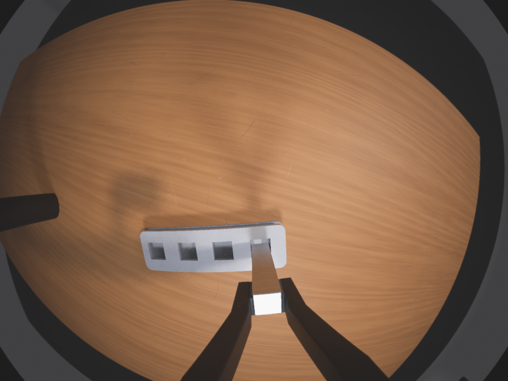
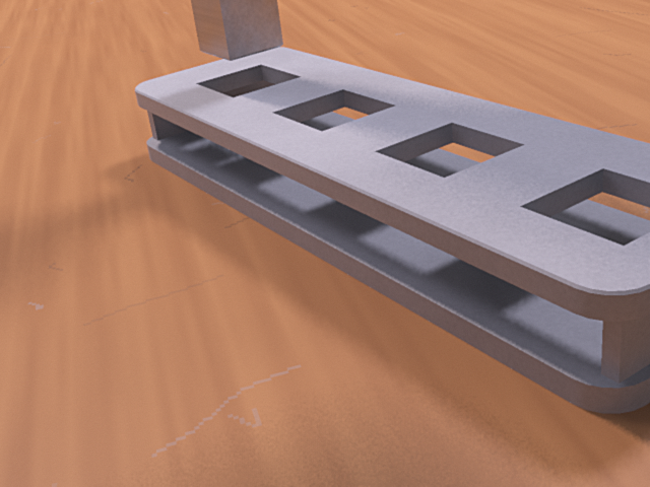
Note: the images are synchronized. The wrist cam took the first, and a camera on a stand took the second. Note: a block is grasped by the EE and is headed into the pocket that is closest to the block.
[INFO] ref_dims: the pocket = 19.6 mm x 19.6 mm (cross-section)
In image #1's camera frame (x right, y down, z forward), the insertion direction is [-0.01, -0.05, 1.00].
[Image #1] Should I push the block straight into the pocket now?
Yes. It's lined up and straight, so guide it straight in.

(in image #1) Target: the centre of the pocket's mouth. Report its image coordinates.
(260, 248)

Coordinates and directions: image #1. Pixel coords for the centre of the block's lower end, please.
(260, 250)

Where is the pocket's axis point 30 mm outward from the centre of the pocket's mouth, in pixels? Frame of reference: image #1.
(262, 261)

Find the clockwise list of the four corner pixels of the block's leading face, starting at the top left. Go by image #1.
(252, 244), (267, 243), (268, 257), (253, 258)

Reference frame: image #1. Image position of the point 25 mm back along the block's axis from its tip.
(262, 262)

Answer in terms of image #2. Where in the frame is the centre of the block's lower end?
(241, 49)

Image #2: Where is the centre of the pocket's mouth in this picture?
(247, 80)

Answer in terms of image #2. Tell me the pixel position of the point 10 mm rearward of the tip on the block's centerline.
(234, 8)

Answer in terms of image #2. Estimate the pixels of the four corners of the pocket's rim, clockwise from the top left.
(195, 83), (260, 64), (301, 76), (233, 97)

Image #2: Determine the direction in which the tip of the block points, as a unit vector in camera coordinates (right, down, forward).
[0.12, 0.88, 0.45]

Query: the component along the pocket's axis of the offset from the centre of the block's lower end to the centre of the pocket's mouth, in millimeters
8

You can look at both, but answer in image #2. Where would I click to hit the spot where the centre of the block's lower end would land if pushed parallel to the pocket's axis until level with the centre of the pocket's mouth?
(246, 81)

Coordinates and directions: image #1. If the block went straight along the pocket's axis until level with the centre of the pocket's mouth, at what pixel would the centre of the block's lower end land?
(260, 248)
